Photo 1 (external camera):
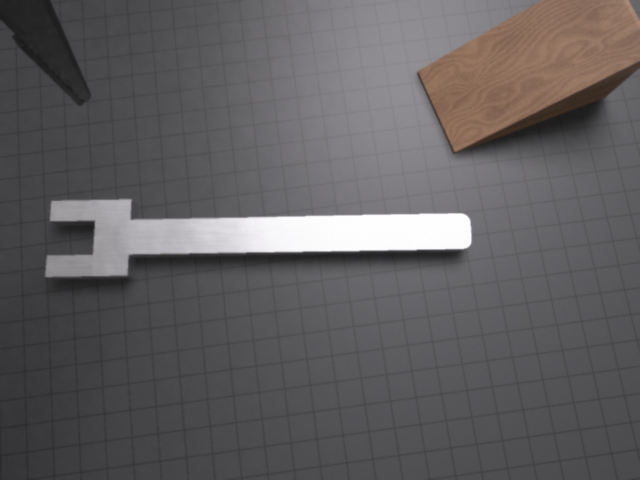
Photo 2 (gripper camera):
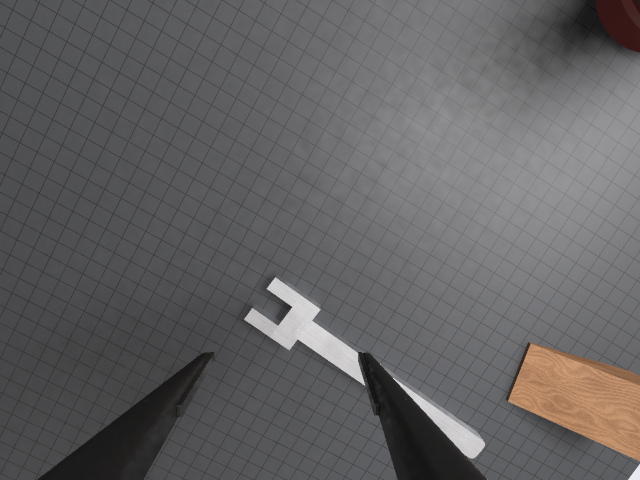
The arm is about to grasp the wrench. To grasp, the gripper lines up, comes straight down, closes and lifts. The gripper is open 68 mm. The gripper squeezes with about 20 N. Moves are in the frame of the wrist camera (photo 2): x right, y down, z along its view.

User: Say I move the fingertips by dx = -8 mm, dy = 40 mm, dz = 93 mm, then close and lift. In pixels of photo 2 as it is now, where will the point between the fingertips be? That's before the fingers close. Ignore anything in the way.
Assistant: [288, 365]

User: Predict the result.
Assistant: A finger hits the wrench on the way in.

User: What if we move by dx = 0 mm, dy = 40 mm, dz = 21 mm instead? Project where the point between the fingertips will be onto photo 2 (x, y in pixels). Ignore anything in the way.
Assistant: [290, 415]

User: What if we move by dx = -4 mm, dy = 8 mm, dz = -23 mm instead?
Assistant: [270, 396]

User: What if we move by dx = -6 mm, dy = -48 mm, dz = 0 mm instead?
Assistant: [273, 254]

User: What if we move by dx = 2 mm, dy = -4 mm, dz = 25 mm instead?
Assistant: [294, 333]

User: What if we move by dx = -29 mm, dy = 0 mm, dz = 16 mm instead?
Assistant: [235, 345]

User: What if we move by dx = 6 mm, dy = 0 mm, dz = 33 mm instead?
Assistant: [302, 335]

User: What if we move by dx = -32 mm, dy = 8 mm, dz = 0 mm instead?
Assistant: [219, 373]

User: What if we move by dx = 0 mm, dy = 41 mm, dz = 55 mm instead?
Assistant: [295, 388]
